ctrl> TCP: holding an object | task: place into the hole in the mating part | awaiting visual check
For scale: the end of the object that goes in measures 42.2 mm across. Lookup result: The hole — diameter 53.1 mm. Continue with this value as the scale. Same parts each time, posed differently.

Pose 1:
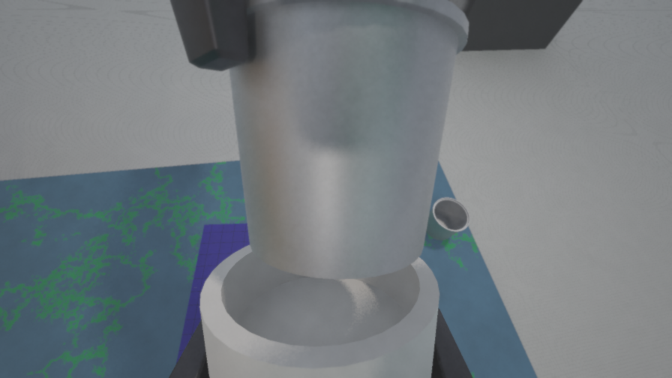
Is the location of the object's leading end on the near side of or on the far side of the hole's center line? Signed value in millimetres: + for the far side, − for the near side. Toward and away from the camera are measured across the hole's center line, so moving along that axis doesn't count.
-4.9
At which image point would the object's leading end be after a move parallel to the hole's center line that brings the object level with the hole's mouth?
(336, 280)
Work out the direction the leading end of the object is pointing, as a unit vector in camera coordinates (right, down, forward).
[-0.02, 0.98, 0.21]

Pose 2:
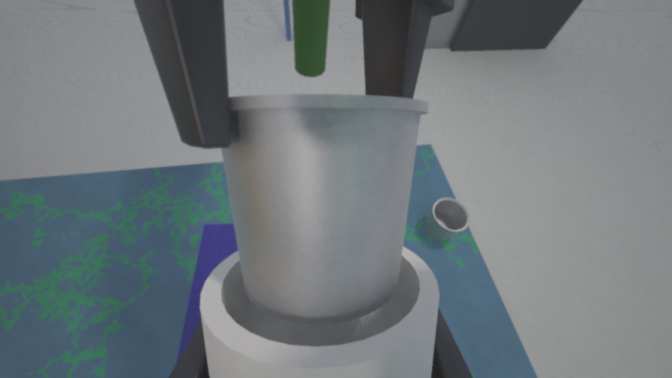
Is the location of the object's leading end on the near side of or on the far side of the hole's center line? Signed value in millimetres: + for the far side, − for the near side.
0.0
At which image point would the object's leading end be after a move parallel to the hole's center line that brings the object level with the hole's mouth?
(322, 270)
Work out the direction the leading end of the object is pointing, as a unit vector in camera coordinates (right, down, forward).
[0.00, 0.97, 0.23]

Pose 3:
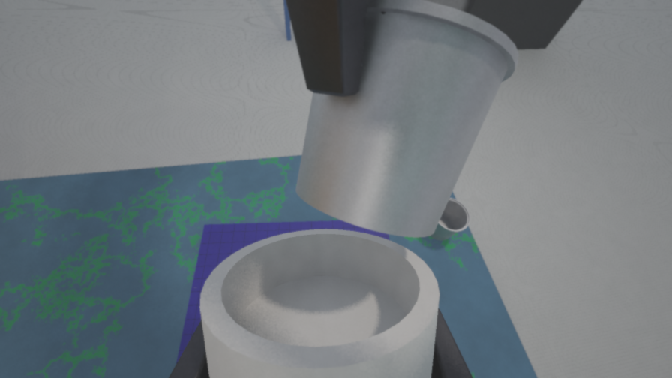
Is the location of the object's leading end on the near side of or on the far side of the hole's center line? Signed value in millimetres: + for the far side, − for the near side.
9.4
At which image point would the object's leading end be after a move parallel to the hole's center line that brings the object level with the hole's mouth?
(362, 255)
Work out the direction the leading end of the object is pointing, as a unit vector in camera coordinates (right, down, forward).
[-0.26, 0.94, 0.20]

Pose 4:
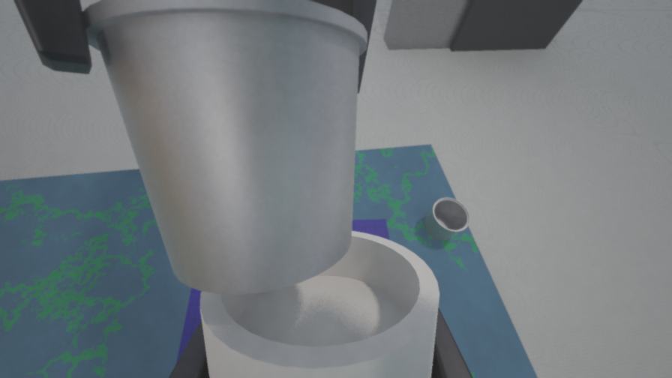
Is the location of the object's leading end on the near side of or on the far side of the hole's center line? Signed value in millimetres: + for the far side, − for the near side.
-3.4
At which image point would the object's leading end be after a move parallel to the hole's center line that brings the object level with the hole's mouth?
(271, 282)
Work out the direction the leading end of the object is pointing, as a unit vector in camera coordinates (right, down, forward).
[0.04, 0.96, 0.27]

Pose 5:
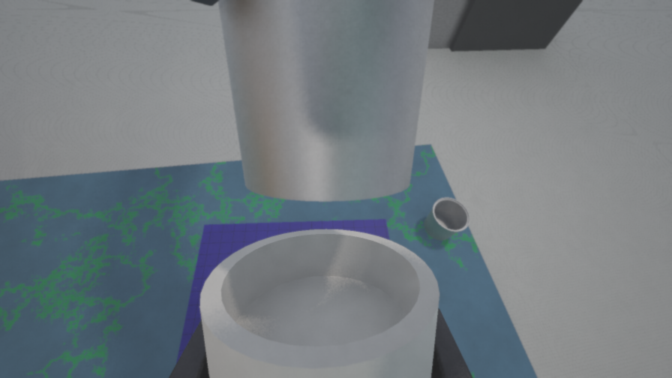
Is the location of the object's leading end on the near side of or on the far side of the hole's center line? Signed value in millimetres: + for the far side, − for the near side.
1.6
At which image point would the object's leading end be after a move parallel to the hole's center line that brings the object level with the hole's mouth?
(328, 267)
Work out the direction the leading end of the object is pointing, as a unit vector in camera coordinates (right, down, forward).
[0.00, 0.97, 0.23]

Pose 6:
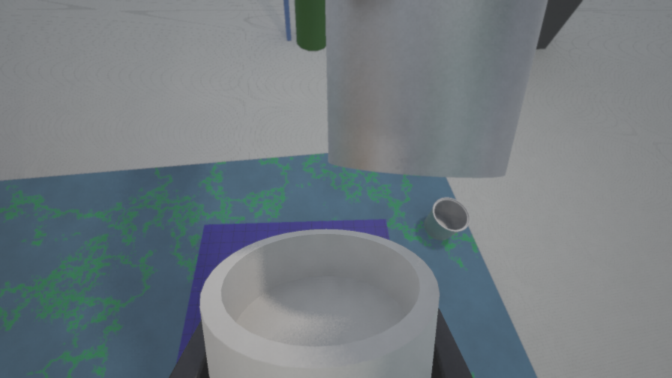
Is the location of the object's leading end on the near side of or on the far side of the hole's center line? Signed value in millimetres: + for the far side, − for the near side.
2.7
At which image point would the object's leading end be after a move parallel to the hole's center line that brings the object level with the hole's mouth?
(402, 270)
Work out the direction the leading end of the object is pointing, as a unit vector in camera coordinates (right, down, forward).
[-0.05, 0.98, 0.18]

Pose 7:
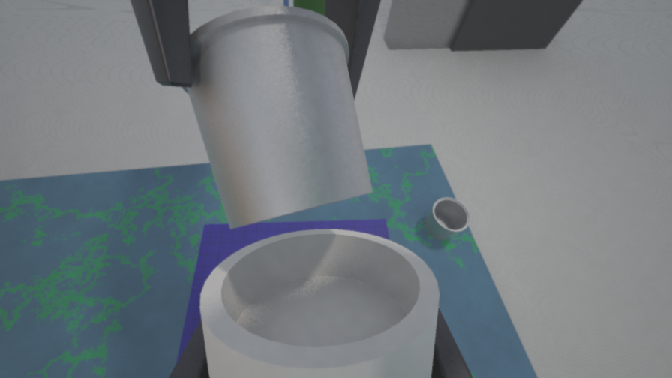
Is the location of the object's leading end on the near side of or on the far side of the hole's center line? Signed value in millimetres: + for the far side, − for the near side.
8.3
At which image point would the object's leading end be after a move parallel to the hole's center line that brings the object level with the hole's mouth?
(305, 257)
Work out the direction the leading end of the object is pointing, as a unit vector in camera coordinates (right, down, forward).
[0.25, 0.97, -0.05]

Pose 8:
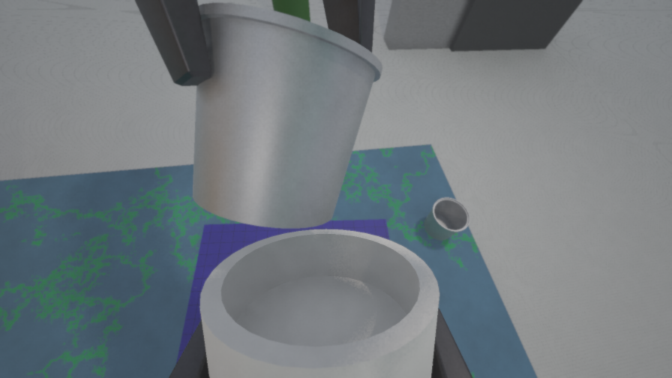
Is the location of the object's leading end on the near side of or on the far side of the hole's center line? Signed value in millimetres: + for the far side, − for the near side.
15.4
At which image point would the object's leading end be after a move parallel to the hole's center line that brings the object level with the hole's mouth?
(271, 250)
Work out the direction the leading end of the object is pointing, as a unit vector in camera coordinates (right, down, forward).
[-0.22, 0.95, 0.21]
